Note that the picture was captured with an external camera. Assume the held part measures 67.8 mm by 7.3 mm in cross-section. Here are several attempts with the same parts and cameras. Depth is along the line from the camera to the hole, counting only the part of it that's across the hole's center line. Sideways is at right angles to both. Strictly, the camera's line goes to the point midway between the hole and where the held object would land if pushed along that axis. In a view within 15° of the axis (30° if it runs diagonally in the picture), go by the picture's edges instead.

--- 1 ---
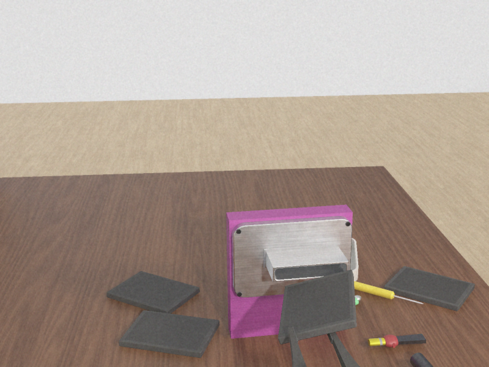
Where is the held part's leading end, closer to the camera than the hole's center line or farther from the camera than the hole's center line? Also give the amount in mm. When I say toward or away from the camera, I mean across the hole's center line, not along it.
farther, 3.0 mm
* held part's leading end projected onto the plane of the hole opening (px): (314, 272)

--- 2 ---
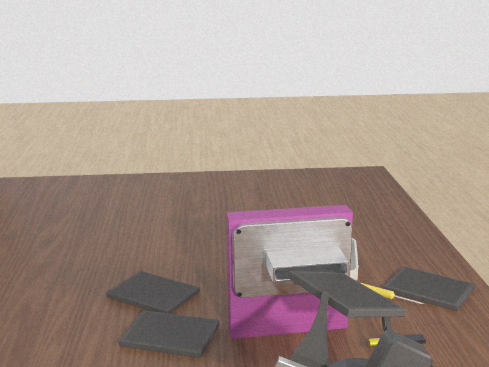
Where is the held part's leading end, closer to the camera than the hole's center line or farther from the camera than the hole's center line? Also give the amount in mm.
closer, 1.5 mm
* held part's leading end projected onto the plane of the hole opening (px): (312, 269)
